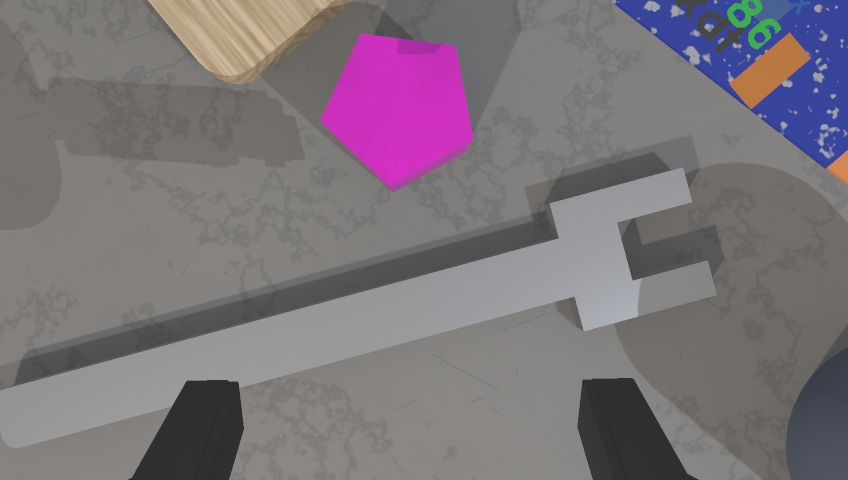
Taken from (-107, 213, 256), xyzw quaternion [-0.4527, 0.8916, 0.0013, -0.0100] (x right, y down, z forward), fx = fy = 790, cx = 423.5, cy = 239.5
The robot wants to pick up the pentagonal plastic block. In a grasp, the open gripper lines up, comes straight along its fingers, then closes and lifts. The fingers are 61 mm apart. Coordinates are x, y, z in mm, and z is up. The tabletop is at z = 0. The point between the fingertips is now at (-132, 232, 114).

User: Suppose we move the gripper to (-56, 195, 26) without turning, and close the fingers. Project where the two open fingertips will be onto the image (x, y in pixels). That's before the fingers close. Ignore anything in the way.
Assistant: (255, 51) and (465, 52)

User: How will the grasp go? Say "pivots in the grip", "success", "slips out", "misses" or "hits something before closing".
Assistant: success

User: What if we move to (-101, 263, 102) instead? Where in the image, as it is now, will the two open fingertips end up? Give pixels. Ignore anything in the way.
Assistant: (30, 357) and (345, 355)

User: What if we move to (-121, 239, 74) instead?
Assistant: (226, 348) and (491, 347)

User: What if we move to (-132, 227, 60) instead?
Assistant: (303, 345) and (547, 344)
